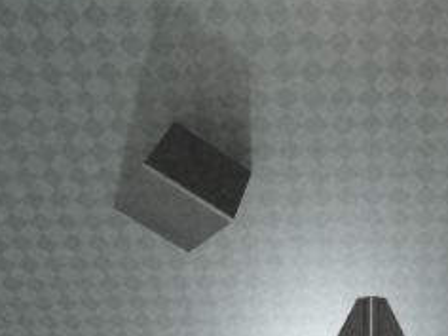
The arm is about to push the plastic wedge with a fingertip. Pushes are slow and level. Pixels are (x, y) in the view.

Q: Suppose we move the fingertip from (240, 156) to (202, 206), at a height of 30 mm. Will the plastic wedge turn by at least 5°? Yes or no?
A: Yes
